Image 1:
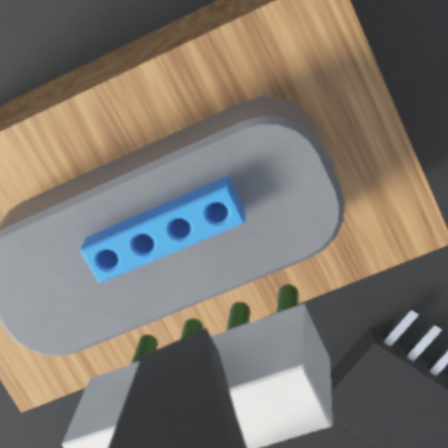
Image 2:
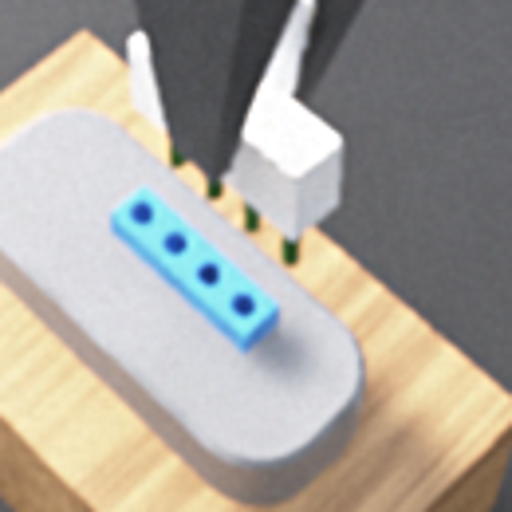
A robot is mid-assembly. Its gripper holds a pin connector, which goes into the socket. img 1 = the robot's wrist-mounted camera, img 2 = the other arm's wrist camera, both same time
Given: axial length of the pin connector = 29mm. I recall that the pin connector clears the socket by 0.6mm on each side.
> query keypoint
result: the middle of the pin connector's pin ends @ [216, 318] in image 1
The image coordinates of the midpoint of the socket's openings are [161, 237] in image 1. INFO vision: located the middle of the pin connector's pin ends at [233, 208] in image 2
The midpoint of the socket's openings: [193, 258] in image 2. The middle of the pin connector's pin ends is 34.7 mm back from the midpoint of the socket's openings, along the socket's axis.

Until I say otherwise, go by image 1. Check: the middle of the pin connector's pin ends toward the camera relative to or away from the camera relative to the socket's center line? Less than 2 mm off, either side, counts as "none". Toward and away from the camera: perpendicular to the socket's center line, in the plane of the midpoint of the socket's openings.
toward

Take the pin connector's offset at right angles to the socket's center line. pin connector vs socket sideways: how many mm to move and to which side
12 mm, left

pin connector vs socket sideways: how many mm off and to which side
12 mm, right

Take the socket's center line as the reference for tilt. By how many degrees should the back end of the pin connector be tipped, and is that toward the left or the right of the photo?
4°, toward the right.
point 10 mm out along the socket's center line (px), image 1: [156, 259]
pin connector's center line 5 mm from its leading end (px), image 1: [213, 335]
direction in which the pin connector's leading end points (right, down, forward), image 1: [0.13, -0.34, 0.93]
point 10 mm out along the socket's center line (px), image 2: [194, 228]
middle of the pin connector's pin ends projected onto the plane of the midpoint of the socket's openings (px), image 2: [228, 317]
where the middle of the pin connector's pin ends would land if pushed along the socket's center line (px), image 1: [223, 229]
